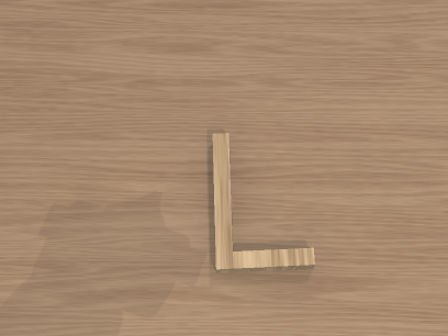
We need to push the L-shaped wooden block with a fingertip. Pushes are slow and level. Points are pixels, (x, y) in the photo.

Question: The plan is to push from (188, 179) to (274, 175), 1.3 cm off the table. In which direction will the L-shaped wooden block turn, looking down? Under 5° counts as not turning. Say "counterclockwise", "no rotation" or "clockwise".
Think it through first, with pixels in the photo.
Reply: In the photo, it goes mostly right.
The center of mass is at (240, 222).
The push's line passes above the center of mass.
Pushing right, above the center of mass, turns it clockwise.
Answer: clockwise
